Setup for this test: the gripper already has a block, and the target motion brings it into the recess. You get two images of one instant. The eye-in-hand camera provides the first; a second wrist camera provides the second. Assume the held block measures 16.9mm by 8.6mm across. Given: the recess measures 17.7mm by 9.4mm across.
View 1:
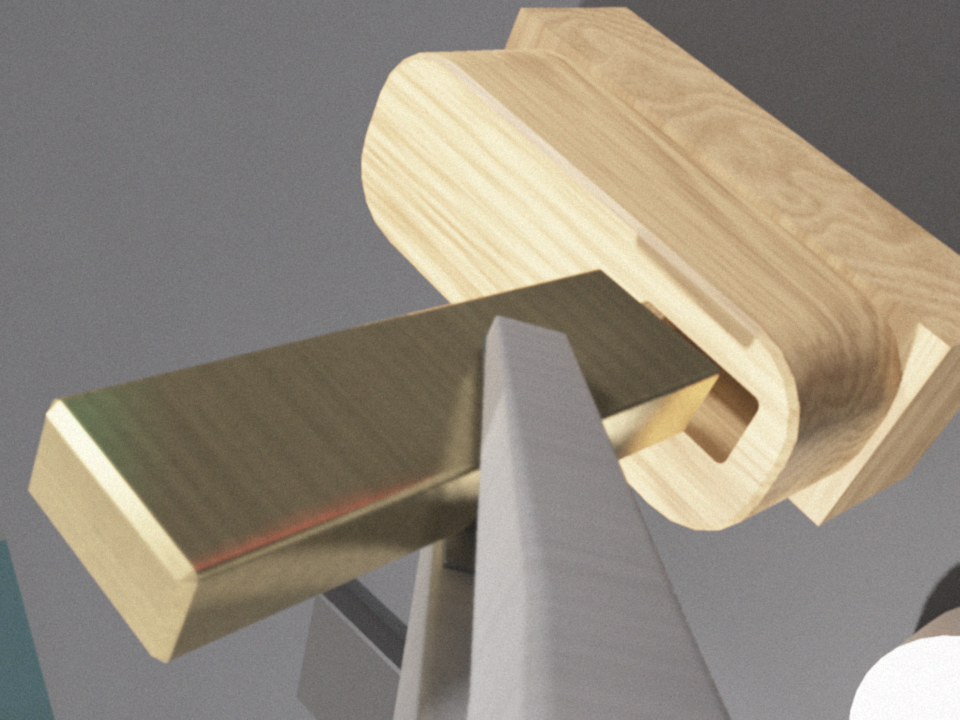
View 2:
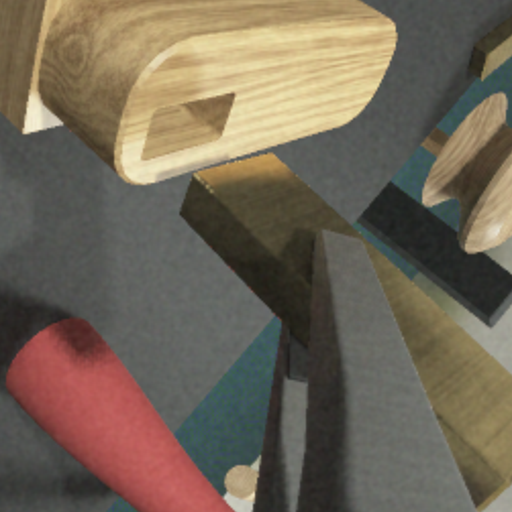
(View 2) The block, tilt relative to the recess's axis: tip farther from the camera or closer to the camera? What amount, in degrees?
1 degree farther

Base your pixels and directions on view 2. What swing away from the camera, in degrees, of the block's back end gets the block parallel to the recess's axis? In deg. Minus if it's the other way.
1

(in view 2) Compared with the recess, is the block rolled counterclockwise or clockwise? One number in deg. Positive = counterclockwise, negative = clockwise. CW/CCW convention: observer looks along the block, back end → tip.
0

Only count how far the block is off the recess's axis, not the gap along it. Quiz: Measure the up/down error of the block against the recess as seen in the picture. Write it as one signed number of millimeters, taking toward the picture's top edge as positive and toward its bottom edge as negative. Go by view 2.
-3.2 mm

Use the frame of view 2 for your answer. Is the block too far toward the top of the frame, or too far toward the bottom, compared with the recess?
Too far toward the bottom

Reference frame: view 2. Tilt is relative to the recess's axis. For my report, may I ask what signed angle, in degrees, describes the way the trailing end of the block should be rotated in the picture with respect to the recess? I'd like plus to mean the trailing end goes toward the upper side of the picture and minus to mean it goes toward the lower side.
+4°

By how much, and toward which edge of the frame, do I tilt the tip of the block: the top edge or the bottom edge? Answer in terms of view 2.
4° toward the bottom edge

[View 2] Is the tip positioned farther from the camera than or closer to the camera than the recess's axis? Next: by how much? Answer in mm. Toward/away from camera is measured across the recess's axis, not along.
4.6 mm farther

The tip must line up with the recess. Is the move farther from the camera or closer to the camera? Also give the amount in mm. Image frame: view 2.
4.6 mm closer
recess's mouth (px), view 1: [682, 381]
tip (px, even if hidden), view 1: [642, 348]
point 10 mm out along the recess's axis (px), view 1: [622, 402]
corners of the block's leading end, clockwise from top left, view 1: [603, 274], [716, 370], [682, 423], [575, 328]
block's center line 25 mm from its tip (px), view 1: [477, 404]
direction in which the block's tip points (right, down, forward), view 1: [0.66, -0.19, 0.73]
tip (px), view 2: [224, 180]
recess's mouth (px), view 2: [189, 125]
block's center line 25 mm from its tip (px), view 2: [334, 287]
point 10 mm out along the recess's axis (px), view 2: [233, 160]
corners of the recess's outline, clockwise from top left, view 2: [153, 109], [237, 91], [220, 139], [139, 162]
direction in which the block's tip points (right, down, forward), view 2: [-0.67, -0.65, 0.36]
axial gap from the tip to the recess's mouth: 8.4 mm
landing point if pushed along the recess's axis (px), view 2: [189, 151]
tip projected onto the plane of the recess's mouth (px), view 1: [692, 332]
